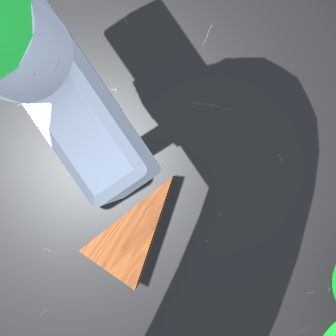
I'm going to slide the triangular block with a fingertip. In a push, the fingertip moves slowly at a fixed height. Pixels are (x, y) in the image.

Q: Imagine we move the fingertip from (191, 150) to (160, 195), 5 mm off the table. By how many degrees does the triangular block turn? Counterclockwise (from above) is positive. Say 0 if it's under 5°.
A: 0

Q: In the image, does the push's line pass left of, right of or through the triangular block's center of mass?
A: Through it

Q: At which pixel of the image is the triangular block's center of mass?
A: (131, 236)
